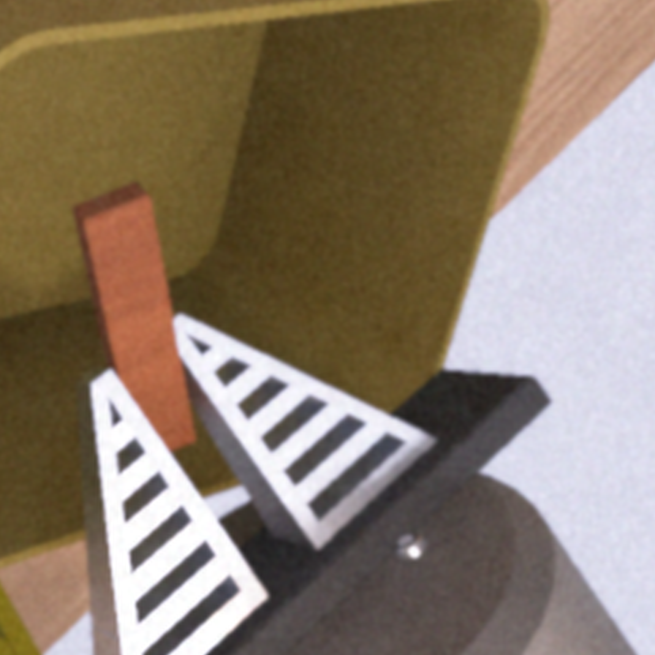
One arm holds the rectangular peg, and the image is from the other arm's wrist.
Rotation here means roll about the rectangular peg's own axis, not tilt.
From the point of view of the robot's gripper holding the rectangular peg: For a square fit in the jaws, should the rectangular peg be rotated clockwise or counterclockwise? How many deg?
17.0 deg clockwise

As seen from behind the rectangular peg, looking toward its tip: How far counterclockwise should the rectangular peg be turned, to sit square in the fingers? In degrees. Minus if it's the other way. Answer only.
-17.0

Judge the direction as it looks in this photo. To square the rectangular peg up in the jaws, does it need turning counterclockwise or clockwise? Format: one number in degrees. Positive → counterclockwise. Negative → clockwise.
+17.0
